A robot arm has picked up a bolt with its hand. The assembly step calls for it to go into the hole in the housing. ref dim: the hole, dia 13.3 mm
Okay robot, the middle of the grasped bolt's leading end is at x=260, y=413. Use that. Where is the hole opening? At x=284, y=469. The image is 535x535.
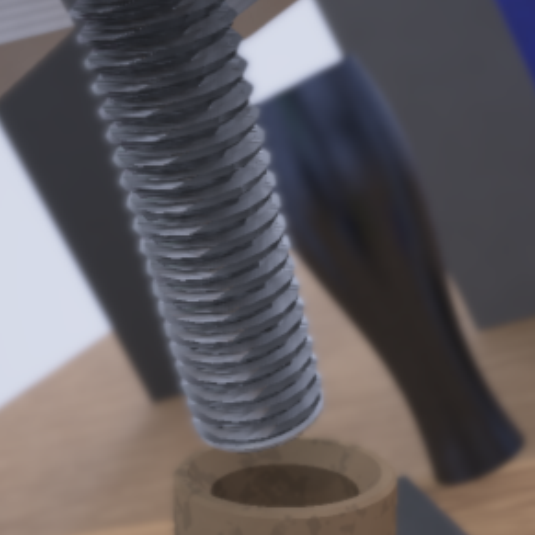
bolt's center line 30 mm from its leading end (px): x=174, y=90
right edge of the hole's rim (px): x=359, y=469
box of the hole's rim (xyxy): [210, 444, 359, 498]
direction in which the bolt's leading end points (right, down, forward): [0.21, 0.87, 0.45]
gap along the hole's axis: 5.5 mm
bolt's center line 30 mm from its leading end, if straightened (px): x=260, y=64
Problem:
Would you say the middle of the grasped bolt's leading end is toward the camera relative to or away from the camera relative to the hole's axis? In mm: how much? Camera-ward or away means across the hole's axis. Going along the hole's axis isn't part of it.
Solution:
toward, 0.9 mm
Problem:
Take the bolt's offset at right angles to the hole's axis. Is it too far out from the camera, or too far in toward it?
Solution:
Too far in toward the camera, 0.9 mm.
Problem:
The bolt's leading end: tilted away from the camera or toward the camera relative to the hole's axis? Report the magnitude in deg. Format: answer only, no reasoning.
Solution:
away, 16.6°
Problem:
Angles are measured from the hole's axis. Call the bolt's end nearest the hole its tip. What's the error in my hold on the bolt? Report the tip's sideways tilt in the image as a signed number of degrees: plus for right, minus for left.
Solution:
12.2°
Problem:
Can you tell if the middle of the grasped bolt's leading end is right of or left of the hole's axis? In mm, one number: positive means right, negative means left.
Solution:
-2.1
